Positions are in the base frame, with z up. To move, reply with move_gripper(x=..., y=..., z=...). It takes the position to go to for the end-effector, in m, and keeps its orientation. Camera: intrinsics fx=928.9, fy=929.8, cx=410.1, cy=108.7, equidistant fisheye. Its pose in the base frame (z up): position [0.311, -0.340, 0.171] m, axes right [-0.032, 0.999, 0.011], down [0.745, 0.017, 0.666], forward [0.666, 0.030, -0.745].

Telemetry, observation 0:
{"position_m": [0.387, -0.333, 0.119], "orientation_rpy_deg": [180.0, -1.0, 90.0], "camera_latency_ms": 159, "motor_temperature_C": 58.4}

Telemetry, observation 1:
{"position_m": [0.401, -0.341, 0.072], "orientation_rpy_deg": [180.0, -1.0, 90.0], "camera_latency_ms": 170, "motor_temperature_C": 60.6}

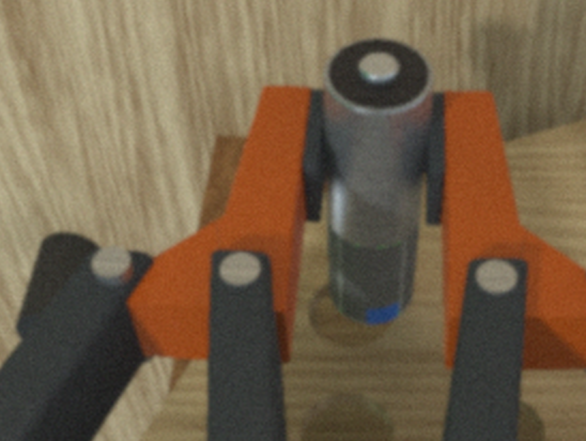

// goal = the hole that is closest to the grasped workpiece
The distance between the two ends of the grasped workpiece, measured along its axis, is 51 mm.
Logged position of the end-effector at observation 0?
[0.387, -0.333, 0.119]
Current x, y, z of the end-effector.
[0.401, -0.341, 0.072]
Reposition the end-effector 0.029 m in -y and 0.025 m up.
move_gripper(x=0.401, y=-0.370, z=0.097)
